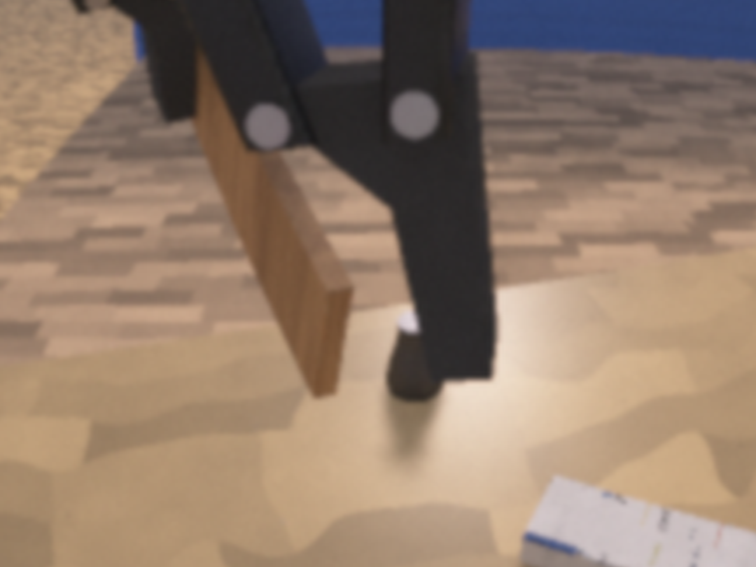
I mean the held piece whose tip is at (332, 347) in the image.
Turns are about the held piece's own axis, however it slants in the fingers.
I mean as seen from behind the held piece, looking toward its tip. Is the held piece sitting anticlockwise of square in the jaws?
yes
